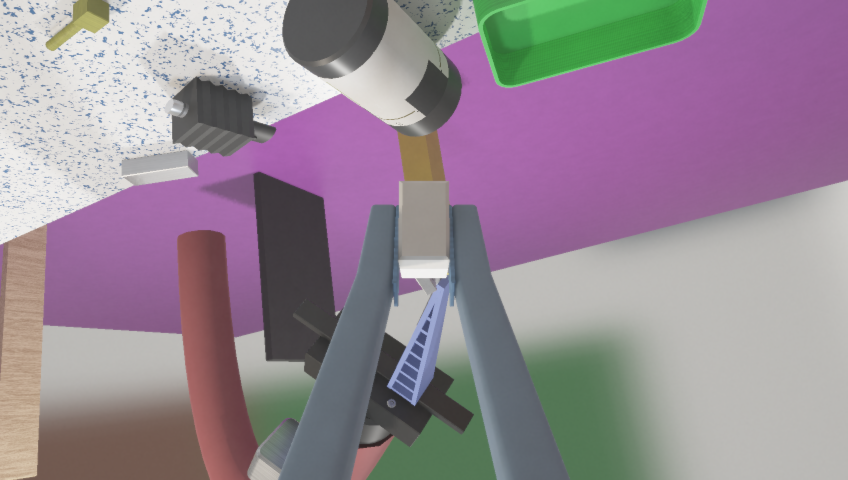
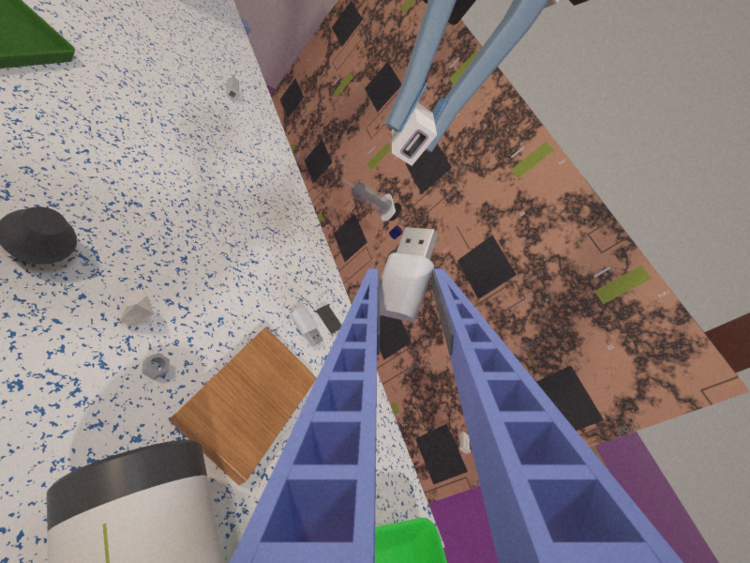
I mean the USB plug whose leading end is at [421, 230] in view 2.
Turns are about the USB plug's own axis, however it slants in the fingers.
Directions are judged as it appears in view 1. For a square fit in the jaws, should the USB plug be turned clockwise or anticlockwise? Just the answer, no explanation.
Anticlockwise

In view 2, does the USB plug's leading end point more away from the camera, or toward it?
Away

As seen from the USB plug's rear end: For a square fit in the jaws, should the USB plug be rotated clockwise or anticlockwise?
Clockwise
